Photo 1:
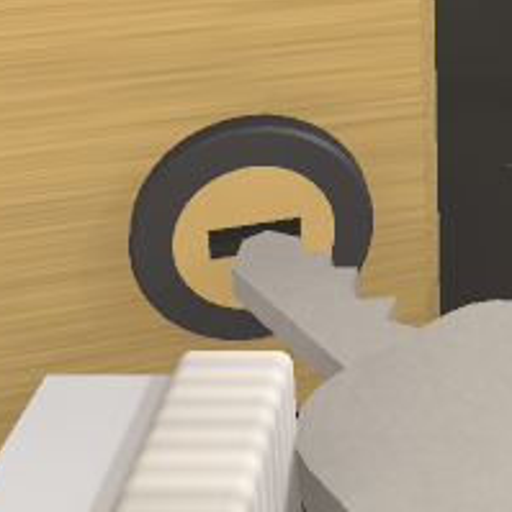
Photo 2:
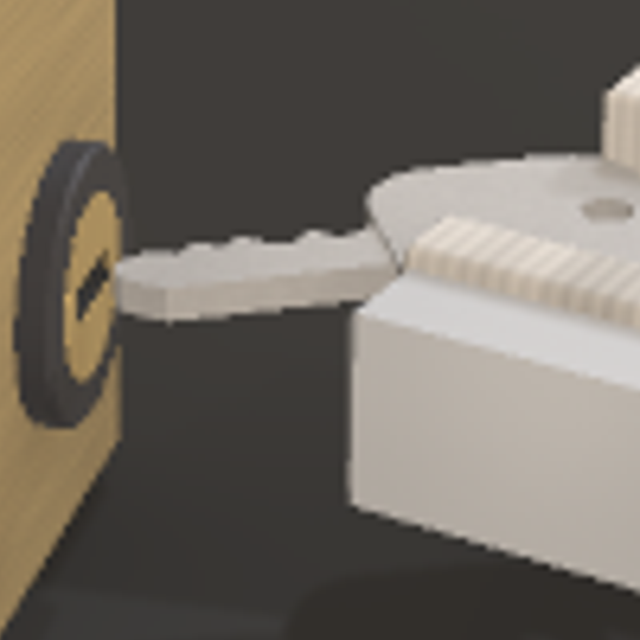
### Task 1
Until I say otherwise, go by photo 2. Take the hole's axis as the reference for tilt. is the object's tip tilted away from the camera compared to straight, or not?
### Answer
no
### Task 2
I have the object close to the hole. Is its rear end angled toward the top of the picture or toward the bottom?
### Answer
Top
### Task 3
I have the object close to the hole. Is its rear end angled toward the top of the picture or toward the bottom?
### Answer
Top
